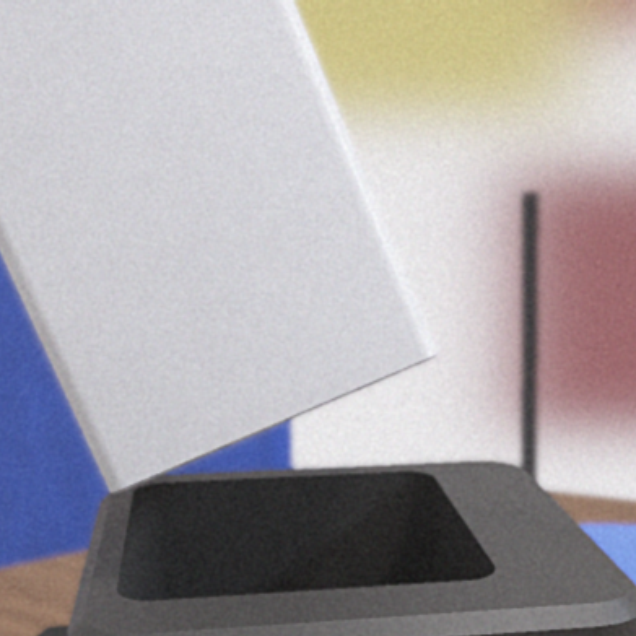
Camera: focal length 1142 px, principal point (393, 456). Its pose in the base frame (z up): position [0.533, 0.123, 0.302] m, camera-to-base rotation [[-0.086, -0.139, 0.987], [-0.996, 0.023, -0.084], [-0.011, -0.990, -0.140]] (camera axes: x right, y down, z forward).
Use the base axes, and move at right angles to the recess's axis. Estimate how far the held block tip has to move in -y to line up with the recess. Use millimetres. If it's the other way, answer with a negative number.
1.9
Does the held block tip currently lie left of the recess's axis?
Yes
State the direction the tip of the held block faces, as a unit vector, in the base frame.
[-0.04, -0.37, -0.93]
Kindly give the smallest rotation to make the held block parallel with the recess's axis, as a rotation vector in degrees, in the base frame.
[22, -10, 3]
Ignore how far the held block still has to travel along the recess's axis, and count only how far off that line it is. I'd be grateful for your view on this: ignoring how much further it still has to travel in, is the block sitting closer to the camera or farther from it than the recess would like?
farther
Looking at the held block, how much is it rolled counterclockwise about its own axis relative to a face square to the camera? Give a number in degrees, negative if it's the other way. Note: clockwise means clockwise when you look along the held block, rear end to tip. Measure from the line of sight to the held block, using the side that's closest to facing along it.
-1.2
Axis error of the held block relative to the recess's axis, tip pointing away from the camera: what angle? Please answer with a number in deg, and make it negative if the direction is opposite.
-11.1
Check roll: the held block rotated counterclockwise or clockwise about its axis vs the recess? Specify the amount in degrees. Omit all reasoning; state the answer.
Clockwise, 1.4 deg
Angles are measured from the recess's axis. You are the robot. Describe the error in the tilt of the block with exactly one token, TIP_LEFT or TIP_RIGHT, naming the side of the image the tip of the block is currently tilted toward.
TIP_RIGHT
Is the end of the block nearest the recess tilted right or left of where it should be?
right
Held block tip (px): (277, 416)
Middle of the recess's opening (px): (297, 525)
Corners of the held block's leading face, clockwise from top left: (108, 497), (149, 464), (403, 355), (442, 355)
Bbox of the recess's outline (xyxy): [113, 469, 503, 603]
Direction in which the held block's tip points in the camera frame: [0.39, 0.91, 0.12]
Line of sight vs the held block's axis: 87.4 deg
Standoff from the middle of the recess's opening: 11.9 mm
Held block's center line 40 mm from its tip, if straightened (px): (266, 17)
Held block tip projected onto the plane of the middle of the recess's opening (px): (280, 522)
